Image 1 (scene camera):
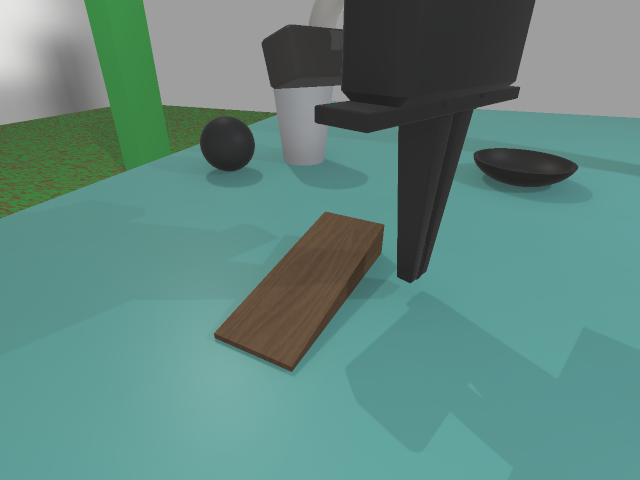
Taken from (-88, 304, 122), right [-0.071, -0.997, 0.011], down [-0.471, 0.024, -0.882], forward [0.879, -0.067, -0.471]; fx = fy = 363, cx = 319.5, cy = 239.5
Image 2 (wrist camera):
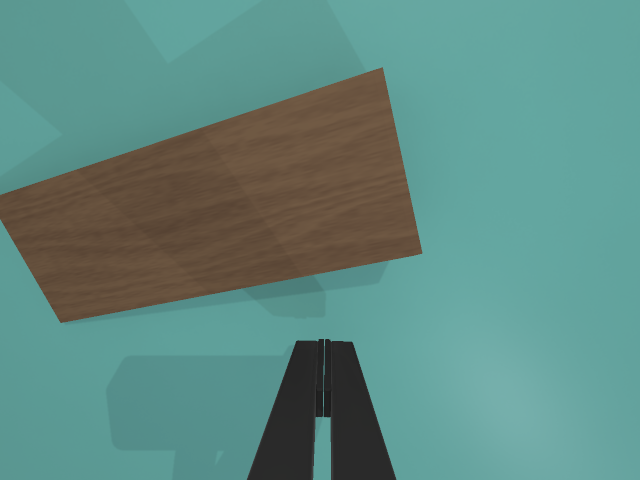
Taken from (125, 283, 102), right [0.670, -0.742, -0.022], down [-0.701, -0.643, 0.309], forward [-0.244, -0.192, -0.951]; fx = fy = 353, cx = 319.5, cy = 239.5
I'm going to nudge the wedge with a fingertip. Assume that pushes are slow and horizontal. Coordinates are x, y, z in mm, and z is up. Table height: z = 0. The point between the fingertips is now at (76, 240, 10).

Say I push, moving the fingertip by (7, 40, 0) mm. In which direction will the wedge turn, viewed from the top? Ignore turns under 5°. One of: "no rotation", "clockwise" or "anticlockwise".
clockwise
